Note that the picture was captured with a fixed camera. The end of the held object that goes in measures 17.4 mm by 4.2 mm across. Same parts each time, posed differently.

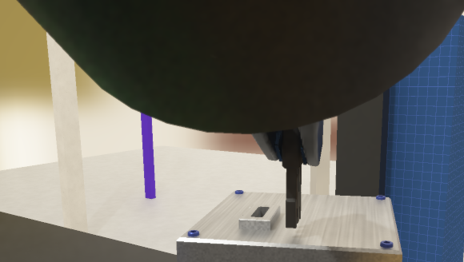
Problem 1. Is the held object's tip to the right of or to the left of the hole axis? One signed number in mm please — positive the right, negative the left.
+14
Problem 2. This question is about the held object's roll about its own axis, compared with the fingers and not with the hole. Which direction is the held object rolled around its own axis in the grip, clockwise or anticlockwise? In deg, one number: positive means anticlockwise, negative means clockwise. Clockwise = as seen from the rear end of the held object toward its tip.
0
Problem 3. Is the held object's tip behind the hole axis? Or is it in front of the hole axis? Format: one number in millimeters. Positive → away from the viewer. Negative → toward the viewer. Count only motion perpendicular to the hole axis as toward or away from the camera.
-18
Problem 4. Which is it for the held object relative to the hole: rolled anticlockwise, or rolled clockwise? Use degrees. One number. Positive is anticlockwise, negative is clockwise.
0
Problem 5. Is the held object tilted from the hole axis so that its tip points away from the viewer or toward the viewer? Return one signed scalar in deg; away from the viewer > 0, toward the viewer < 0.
0
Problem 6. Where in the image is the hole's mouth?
(260, 211)
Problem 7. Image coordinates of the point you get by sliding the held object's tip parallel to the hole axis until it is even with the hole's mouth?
(293, 223)

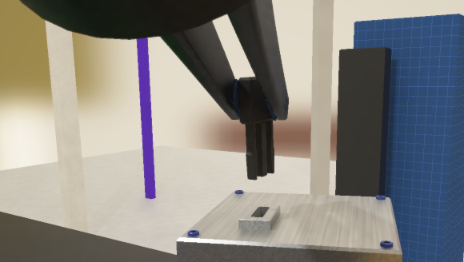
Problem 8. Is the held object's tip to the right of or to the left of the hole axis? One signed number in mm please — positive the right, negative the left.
0
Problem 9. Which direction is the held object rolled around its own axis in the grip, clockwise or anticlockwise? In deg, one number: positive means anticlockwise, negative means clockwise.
-22
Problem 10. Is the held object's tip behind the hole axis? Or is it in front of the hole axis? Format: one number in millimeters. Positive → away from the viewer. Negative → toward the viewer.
+2
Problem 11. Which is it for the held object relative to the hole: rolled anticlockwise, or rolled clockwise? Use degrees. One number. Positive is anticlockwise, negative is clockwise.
-22
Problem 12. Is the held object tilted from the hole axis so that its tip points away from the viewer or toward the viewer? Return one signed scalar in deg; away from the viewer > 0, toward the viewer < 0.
+2
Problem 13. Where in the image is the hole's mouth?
(260, 211)
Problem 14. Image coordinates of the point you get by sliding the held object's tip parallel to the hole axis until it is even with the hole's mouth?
(261, 210)

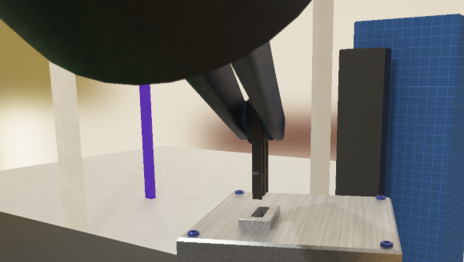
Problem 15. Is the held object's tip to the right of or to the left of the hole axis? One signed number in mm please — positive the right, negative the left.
0
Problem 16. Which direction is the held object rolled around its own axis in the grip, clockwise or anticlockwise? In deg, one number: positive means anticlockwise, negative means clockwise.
0
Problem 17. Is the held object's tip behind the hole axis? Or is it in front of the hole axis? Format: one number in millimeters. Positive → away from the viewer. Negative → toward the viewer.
0
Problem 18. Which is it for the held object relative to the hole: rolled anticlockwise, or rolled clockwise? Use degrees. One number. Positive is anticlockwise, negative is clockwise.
0
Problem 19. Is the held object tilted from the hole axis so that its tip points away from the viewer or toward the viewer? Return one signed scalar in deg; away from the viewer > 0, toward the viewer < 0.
0
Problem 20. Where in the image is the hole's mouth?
(260, 211)
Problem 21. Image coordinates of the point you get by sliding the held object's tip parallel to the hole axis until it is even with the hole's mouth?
(260, 211)
